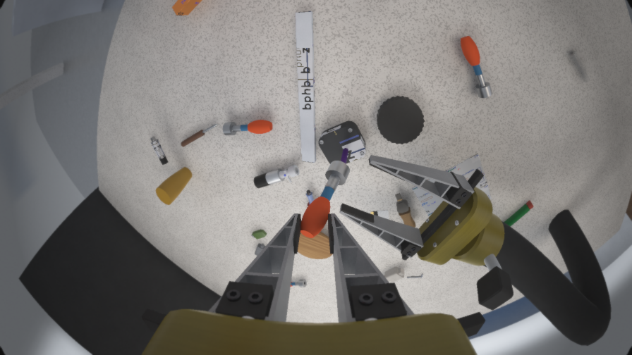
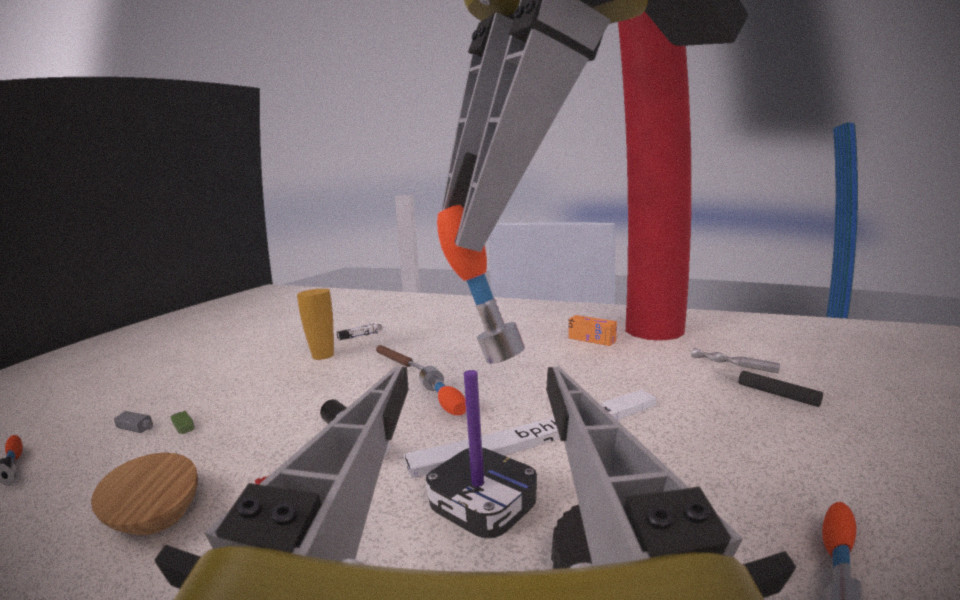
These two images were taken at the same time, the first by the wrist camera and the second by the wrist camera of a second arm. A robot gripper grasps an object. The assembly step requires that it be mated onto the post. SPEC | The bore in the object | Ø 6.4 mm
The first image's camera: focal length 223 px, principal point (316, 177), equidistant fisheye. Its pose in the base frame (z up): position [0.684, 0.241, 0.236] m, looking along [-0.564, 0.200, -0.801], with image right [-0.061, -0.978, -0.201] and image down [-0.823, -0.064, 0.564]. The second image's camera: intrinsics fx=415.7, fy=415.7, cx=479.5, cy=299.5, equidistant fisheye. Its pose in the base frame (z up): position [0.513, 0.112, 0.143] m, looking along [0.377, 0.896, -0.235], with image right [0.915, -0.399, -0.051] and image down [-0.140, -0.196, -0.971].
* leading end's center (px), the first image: (340, 168)
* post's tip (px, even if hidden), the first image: (339, 180)
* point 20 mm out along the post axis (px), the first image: (337, 194)
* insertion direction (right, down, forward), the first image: [0.20, -0.56, 0.80]
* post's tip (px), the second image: (470, 372)
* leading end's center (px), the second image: (505, 355)
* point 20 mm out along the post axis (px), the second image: (467, 326)
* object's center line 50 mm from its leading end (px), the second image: (462, 242)
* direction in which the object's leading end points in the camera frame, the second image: [0.36, 0.93, 0.10]
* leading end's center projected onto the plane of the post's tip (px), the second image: (506, 365)
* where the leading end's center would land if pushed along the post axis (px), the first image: (340, 165)
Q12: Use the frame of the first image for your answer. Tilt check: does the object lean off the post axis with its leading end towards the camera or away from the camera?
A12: towards
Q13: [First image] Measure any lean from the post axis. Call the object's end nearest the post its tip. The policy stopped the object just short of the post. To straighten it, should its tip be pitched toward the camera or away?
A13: Its tip should be pitched away from the camera.
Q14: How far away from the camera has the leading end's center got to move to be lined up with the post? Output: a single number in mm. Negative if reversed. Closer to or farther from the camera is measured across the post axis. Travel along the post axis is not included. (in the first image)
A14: 15.9
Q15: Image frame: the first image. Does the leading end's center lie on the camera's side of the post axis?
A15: yes
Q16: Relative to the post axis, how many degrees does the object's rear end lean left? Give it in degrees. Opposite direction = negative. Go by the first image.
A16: 11
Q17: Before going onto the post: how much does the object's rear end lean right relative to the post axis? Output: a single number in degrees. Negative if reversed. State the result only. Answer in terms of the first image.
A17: -11
